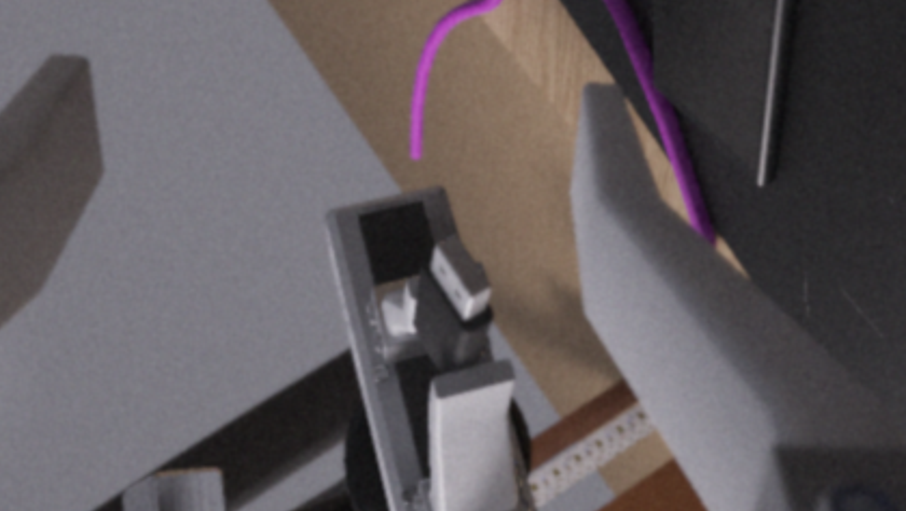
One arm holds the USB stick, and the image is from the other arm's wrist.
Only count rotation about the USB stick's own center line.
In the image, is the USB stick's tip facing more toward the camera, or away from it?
toward
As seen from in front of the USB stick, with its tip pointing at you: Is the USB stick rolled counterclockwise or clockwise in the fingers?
counterclockwise
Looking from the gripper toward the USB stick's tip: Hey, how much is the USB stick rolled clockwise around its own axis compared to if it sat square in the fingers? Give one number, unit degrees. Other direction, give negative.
17
